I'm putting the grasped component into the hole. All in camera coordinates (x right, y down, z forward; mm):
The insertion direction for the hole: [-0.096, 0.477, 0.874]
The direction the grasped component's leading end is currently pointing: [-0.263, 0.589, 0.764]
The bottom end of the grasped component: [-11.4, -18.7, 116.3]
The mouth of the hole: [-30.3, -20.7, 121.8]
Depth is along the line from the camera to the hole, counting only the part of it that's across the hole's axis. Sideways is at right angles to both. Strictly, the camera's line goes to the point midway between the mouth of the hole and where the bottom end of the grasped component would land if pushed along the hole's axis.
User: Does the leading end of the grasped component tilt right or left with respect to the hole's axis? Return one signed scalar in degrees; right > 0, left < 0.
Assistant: -11
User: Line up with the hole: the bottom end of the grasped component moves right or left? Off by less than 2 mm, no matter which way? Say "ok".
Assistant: Left
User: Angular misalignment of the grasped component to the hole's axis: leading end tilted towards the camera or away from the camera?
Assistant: Towards
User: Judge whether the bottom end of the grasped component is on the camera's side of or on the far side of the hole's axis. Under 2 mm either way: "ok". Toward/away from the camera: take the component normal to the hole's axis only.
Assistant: Camera's side
